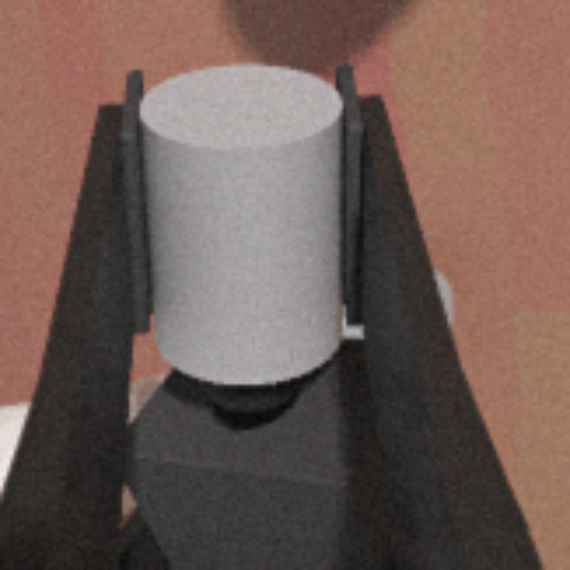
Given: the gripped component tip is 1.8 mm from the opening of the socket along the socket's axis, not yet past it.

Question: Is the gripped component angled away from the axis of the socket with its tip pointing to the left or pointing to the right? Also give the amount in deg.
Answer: 20 degrees left
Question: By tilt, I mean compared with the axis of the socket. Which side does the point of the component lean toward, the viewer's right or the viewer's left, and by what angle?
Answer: The viewer's left, 20°
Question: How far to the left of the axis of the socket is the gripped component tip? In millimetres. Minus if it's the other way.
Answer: 0.2
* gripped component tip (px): [250, 386]
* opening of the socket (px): [256, 396]
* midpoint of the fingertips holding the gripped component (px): [242, 163]
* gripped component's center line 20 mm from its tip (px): [244, 221]
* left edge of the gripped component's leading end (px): [207, 393]
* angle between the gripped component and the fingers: 90 degrees
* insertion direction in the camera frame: [0.36, 0.79, 0.50]
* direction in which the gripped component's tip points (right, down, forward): [0.03, 0.87, 0.49]
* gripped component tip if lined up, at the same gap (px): [250, 383]
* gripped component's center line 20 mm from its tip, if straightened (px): [178, 238]
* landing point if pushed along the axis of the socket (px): [256, 398]
